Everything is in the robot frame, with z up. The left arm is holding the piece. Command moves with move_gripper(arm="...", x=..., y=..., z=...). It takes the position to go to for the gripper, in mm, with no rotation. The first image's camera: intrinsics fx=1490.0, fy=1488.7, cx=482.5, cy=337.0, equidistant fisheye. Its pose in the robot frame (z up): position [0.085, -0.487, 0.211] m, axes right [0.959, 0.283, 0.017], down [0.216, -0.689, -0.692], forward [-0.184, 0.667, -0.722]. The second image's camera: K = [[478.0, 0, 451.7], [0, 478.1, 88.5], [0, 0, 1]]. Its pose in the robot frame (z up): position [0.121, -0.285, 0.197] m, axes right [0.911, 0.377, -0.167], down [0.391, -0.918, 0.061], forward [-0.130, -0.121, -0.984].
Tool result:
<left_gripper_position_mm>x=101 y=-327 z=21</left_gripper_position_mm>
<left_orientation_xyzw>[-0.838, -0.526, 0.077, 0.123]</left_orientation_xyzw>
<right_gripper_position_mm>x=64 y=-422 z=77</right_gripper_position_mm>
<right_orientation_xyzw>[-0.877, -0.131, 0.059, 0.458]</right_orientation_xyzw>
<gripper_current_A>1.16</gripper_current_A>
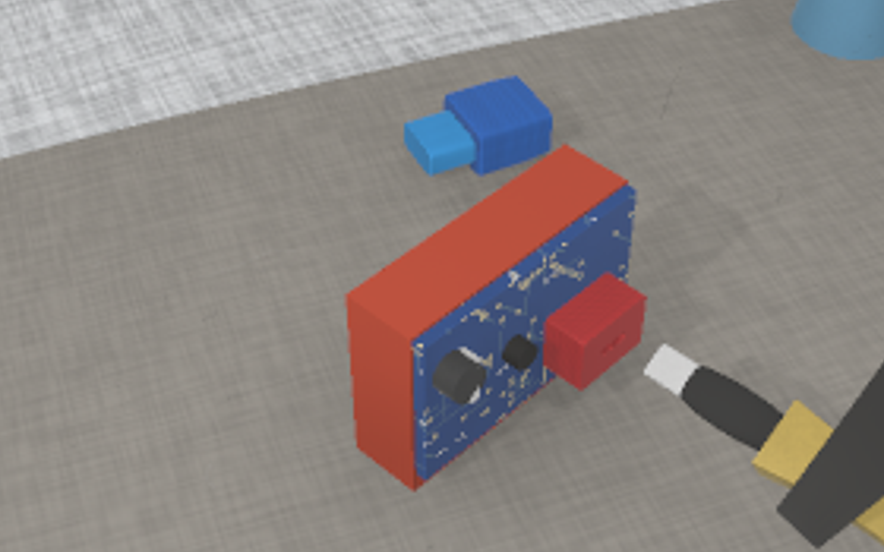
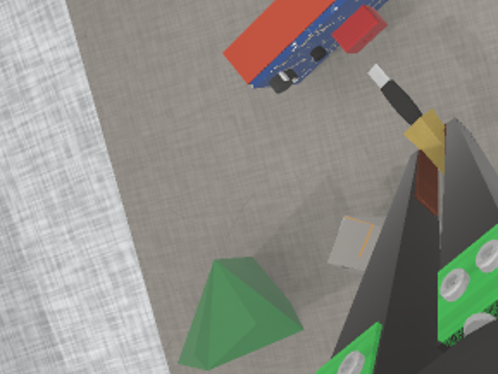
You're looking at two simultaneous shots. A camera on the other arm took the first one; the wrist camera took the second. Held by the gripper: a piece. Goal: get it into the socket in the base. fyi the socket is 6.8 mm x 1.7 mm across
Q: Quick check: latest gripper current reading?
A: 1.16 A

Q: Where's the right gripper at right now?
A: x=64 y=-422 z=77
